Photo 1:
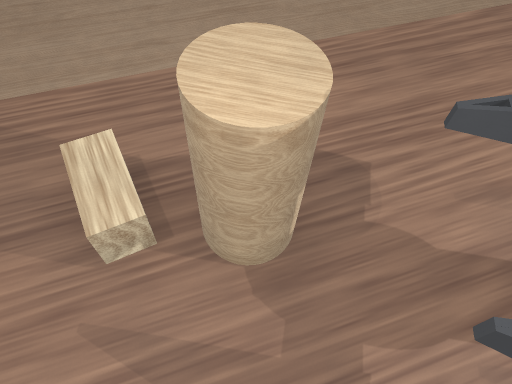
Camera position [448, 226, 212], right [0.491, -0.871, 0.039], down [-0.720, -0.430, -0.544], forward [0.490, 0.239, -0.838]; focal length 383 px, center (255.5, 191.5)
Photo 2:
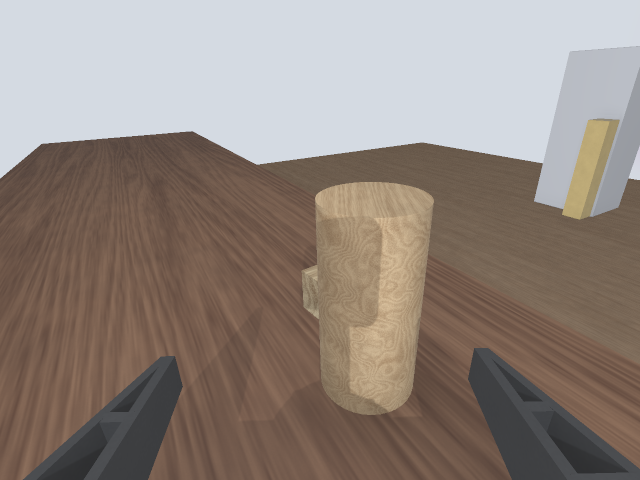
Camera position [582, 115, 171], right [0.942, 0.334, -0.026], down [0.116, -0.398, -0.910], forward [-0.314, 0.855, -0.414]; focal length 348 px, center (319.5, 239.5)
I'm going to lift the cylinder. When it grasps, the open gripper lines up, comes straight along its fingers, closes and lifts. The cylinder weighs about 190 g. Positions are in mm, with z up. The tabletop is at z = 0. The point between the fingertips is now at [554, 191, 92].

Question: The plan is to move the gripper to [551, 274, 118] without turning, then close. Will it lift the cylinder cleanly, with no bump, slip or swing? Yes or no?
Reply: Yes

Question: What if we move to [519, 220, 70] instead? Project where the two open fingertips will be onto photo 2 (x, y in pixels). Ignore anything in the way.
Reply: [169, 342] and [373, 336]

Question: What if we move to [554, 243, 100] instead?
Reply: [259, 267] and [469, 262]

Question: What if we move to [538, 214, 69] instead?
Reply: [197, 362] and [417, 357]

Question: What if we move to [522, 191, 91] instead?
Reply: [99, 350] and [365, 343]
